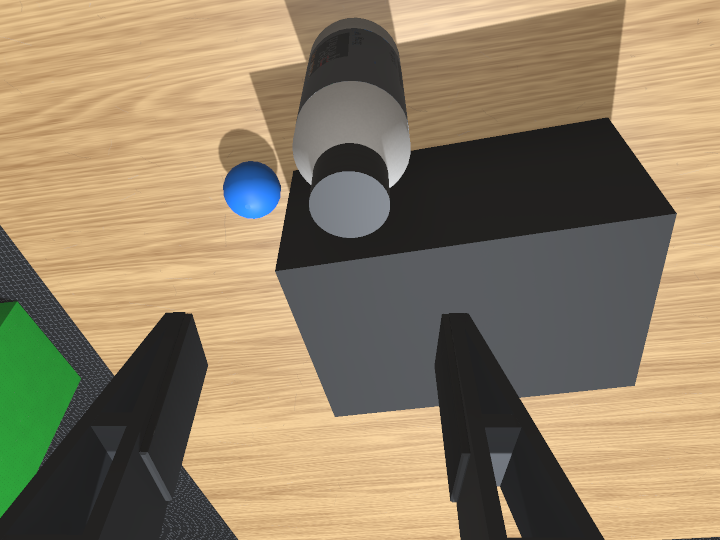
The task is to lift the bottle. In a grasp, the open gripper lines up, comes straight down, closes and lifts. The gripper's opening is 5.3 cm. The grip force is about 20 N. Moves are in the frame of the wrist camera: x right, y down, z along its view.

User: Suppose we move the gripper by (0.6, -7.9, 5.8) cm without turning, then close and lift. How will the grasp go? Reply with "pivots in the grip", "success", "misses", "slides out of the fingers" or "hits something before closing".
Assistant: misses
